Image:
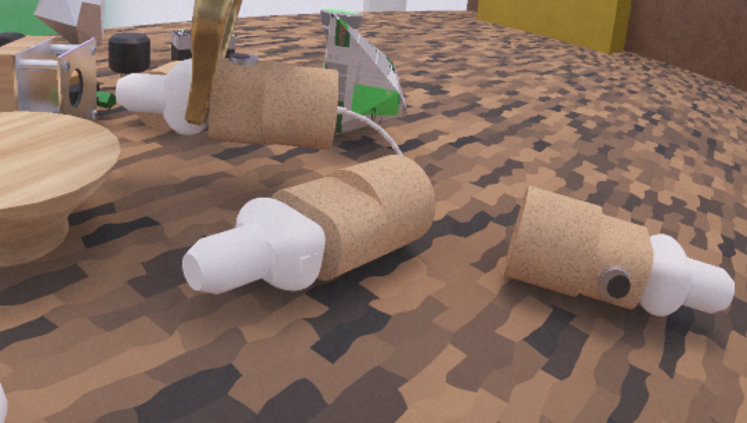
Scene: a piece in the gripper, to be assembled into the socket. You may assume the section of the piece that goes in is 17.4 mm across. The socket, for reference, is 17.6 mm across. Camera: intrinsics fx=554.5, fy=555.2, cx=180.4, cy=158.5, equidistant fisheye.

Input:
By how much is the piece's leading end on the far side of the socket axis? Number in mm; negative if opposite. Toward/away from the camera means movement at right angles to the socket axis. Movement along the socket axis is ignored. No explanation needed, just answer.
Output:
-6

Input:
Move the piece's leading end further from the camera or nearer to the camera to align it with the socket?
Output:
Further

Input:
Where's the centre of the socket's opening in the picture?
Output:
(76, 88)

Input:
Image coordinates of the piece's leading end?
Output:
(119, 91)

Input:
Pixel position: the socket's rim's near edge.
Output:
(69, 87)

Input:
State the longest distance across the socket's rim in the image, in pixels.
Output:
36

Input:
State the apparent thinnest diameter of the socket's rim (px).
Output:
13

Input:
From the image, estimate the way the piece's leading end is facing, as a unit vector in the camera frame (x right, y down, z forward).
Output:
[-0.98, -0.10, 0.17]

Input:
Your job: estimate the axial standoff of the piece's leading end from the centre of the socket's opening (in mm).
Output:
24

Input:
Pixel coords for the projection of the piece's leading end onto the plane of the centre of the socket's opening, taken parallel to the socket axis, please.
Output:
(71, 87)

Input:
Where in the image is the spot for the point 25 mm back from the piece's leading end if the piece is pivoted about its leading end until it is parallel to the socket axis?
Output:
(172, 95)
